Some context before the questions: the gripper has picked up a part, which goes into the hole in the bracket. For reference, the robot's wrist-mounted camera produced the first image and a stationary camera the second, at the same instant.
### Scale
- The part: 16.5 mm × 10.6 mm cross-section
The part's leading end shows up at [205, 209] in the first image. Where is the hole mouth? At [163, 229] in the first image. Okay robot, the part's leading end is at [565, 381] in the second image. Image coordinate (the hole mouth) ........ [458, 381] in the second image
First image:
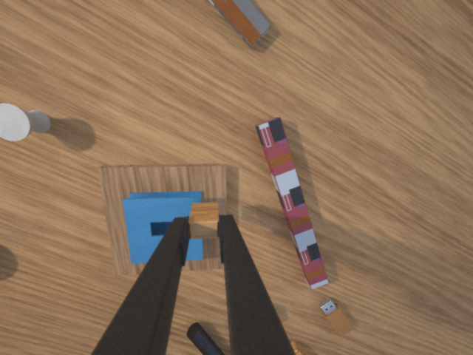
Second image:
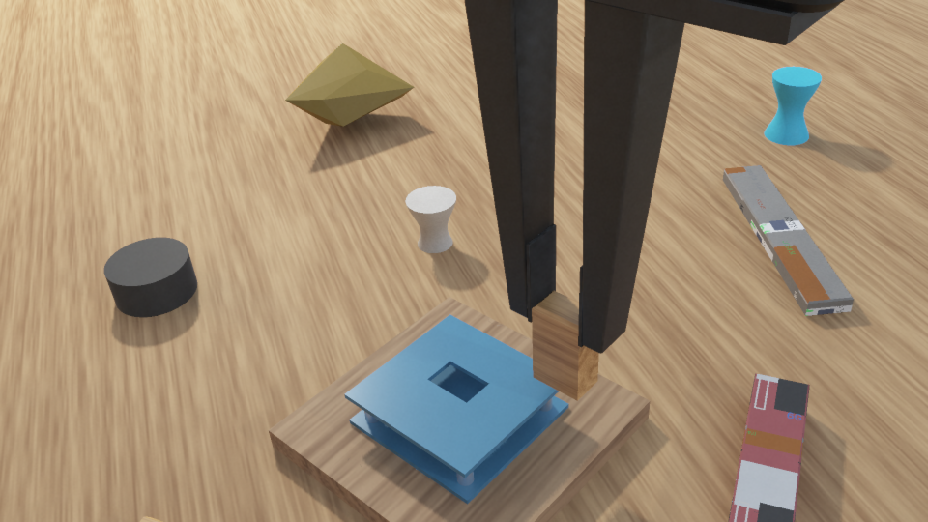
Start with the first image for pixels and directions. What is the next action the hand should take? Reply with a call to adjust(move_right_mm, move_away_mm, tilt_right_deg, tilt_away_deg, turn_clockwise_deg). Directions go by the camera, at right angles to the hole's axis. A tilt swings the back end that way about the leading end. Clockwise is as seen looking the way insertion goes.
adjust(-24.2, 24.0, 0, 0, 1)
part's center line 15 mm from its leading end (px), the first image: [204, 219]
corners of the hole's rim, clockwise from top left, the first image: [150, 222], [174, 221], [175, 235], [151, 236]
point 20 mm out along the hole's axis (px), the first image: [156, 244]
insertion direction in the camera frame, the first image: [-0.11, -0.26, 0.96]
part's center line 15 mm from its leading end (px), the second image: [565, 344]
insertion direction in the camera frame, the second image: [0.06, 0.80, 0.59]
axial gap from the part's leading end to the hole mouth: 5.7 mm
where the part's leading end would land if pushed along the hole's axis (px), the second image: [565, 394]
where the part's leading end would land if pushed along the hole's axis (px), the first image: [205, 206]
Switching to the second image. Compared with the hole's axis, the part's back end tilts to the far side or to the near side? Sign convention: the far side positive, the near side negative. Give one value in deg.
0
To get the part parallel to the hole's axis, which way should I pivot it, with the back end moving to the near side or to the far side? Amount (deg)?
0 degrees
